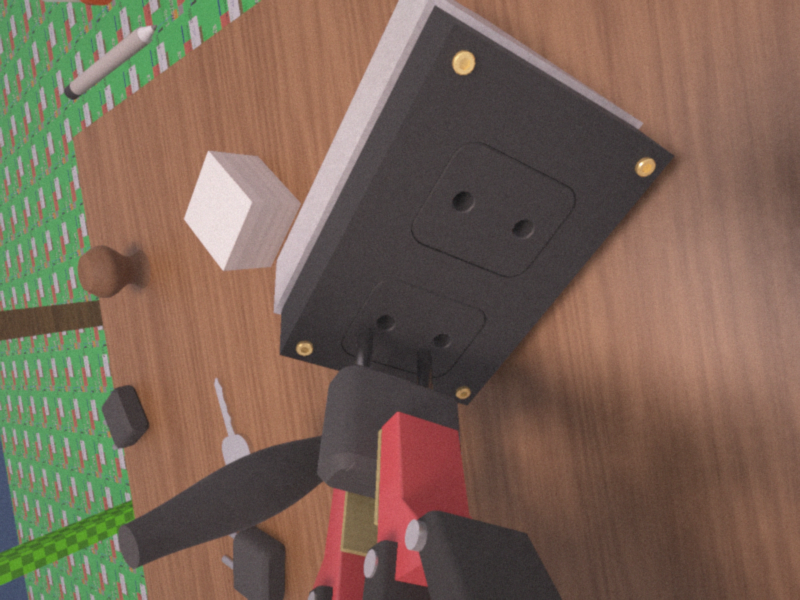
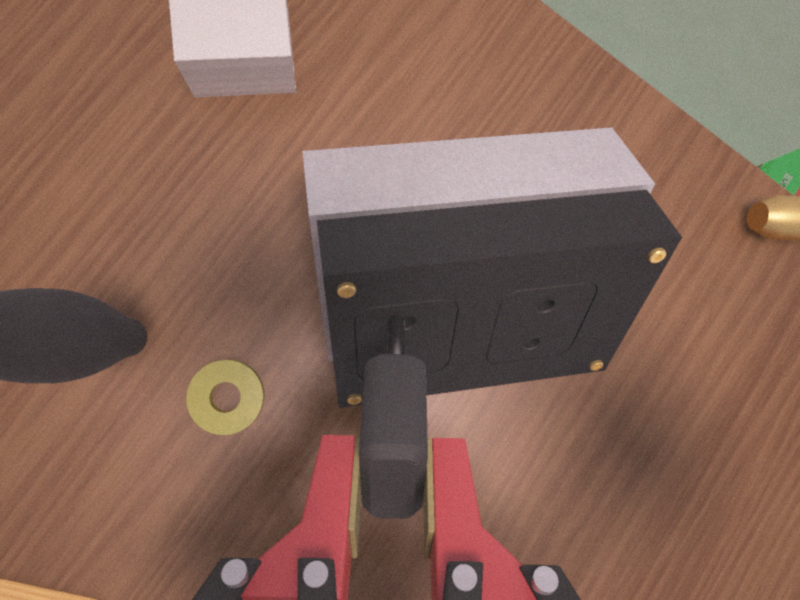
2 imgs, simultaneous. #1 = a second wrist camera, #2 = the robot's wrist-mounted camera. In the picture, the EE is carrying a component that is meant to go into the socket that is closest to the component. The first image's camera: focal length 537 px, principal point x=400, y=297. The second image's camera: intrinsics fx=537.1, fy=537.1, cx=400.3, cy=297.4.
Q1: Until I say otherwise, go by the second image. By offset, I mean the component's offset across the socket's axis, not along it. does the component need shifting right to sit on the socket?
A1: yes

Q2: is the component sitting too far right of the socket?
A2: no

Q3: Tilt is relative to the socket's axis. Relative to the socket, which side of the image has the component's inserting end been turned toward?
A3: Right

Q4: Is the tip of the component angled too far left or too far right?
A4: Too far right

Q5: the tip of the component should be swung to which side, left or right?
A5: left

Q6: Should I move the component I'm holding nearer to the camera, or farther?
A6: I should move it farther.

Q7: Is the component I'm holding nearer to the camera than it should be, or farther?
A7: It's nearer than it should be.

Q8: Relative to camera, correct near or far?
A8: Far

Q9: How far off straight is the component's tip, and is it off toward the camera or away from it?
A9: 6.2°, away from the camera
